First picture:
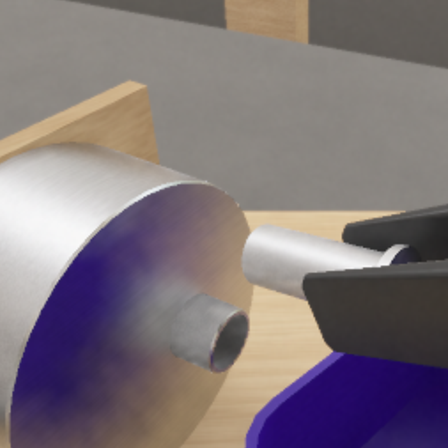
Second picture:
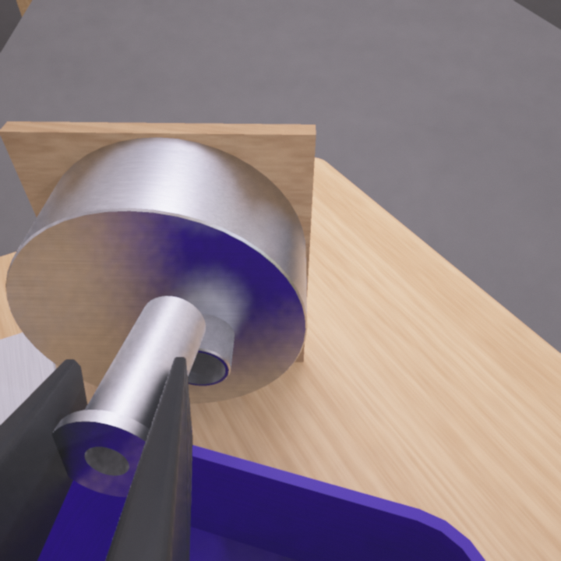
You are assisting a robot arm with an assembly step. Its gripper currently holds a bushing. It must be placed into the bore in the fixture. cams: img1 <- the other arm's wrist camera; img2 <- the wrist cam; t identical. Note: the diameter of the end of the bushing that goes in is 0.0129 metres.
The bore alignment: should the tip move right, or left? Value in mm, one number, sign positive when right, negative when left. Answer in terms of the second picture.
7.1
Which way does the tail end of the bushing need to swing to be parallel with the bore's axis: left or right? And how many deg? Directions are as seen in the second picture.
Right, 8°
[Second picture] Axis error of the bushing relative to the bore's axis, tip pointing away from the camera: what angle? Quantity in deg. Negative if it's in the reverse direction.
9
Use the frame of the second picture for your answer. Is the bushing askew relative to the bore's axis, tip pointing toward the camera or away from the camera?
Away
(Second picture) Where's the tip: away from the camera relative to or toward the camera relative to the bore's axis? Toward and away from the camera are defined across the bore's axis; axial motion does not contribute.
Toward
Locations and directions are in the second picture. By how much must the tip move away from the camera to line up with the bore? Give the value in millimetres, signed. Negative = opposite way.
29.7
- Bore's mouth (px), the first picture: [231, 342]
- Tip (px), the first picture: [263, 255]
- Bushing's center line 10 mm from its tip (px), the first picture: [302, 265]
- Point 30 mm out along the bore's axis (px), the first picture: [341, 388]
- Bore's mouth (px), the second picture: [197, 368]
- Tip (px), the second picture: [174, 322]
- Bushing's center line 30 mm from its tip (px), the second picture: [113, 448]
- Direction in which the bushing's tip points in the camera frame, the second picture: [0.12, -0.56, 0.82]
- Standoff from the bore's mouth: 10.1 mm
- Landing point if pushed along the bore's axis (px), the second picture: [182, 286]
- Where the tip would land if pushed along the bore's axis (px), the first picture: [222, 239]
